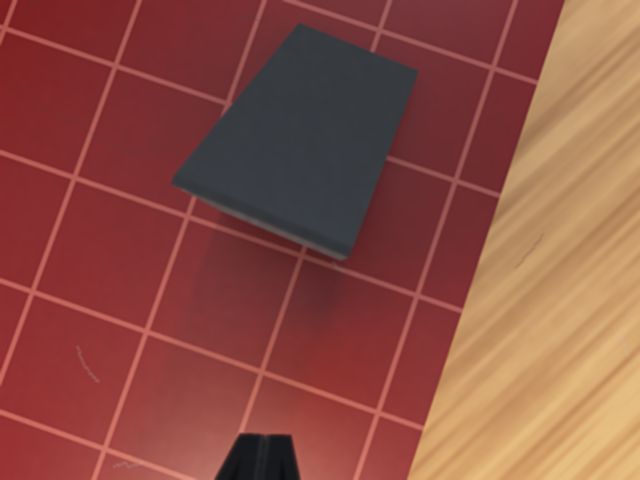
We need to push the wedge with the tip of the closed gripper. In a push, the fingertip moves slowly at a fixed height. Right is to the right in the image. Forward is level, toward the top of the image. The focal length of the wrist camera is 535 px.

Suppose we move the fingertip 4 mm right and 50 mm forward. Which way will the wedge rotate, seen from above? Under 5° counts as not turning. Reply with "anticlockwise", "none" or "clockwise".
none

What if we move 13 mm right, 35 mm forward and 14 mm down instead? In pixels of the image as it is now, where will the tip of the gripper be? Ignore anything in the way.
[332, 281]

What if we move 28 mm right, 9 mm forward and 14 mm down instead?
[404, 398]

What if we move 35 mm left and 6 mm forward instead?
[83, 433]
